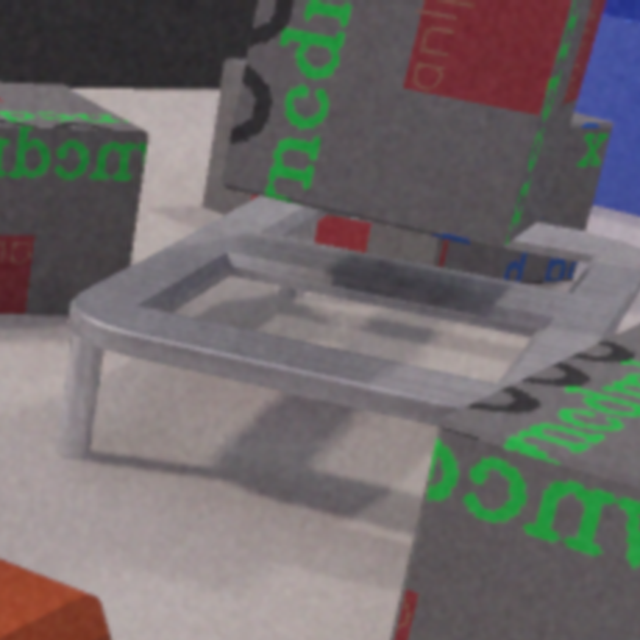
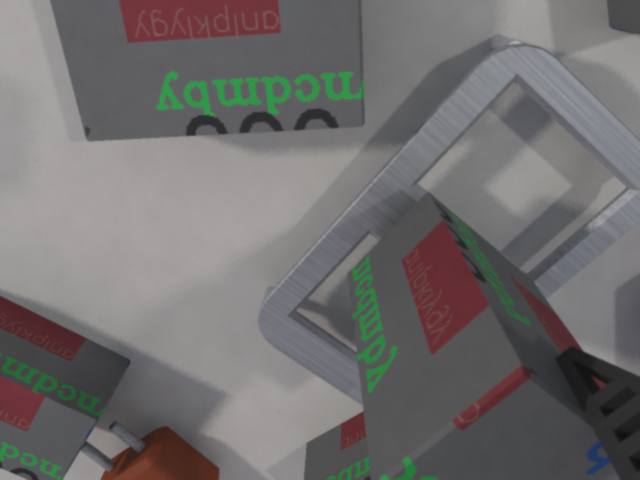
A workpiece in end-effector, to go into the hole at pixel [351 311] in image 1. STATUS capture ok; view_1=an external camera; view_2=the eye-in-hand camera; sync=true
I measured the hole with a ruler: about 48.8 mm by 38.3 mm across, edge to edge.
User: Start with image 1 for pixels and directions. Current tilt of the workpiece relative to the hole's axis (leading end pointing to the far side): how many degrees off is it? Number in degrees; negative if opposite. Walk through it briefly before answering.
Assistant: If it were straight, the workpiece would be seen about 79° from end-on
It's seen about 80° from end-on
Its tail end leans 80 - 79 = 1° to the far side, so its leading end points to the near side
Final answer: -1
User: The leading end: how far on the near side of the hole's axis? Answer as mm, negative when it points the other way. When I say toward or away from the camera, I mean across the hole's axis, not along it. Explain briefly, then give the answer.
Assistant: Image 1: leading end at [383, 205], hole at [351, 311]
Image 2: leading end at [439, 275], hole at [387, 318]
Let g be the gap along the axis, d the offset away from image 1's camera, and s the offset to the right in image 1
s ≈ 1.6 mm
In image 1 it looks 16.8 mm out along the axis: 0.97 g + 0.25 d = 16.8
In image 2 it looks -10.7 mm out along the axis: 0.57 g - 0.66 d + 0.49 s = -10.7
Solving: g = 10.5 mm, d = 26.5 mm
Final answer: -26.5
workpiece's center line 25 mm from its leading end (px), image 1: [425, 40]
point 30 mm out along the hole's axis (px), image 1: [393, 102]
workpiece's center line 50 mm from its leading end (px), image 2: [489, 392]
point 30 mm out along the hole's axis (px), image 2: [394, 378]
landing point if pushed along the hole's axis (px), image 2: [434, 258]
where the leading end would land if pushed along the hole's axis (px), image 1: [370, 272]
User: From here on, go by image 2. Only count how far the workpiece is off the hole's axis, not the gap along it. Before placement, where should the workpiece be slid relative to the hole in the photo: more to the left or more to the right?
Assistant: It should be slid more to the left.
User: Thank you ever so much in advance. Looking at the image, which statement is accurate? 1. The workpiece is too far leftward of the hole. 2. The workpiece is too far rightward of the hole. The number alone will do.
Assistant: 2
